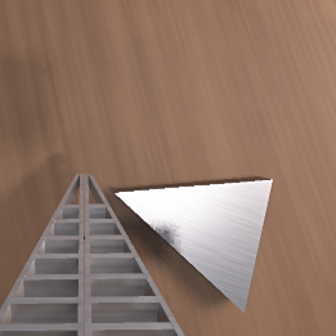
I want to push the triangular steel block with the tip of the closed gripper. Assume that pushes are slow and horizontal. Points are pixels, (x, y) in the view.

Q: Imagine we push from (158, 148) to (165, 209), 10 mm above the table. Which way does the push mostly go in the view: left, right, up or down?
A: down

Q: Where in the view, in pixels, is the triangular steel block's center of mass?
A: (205, 223)

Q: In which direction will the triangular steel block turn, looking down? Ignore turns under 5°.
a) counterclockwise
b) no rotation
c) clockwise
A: a
